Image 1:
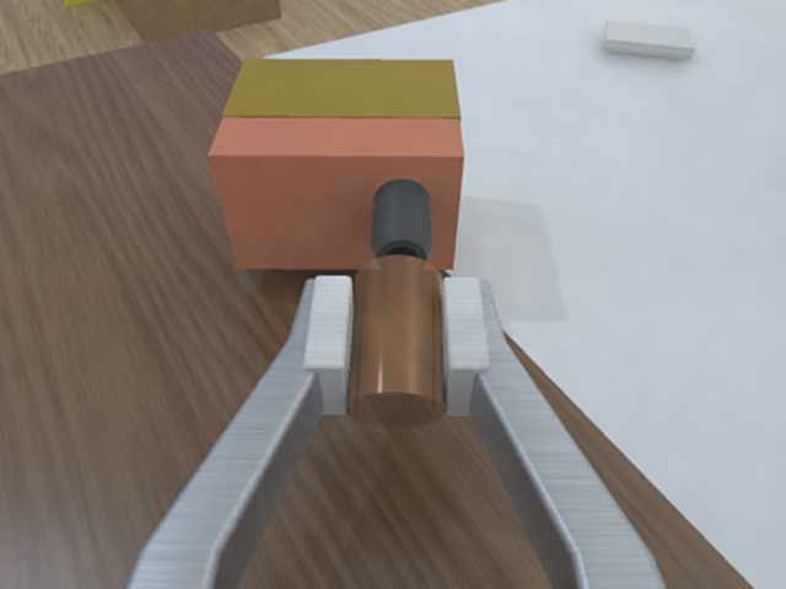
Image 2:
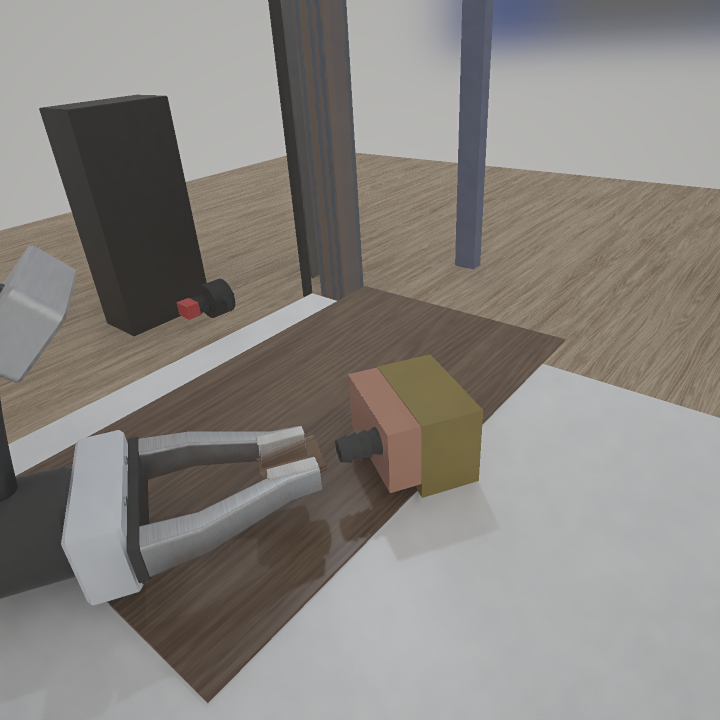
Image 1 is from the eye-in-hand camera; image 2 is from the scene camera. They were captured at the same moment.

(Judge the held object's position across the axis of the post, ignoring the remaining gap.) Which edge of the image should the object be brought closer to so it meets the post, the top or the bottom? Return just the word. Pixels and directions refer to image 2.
bottom
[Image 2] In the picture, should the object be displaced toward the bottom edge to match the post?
Yes
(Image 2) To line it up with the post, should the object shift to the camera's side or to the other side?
the other side
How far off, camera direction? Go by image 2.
0.8 mm too close to the camera.
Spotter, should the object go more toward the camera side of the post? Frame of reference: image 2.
No
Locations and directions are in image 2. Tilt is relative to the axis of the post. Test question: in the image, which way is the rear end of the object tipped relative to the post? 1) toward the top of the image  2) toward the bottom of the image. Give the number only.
2
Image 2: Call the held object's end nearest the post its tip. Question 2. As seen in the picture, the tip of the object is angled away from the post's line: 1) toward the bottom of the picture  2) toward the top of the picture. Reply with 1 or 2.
2
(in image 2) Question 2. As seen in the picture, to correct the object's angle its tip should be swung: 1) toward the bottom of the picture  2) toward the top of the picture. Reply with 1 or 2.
1
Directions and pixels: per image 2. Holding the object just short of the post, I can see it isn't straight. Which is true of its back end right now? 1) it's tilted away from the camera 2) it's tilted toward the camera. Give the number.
1
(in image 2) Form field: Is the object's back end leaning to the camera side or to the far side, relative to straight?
The back end leans 9° to the far side.
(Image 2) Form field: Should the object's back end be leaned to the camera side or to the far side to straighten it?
The back end should be leaned 9° to the camera side.
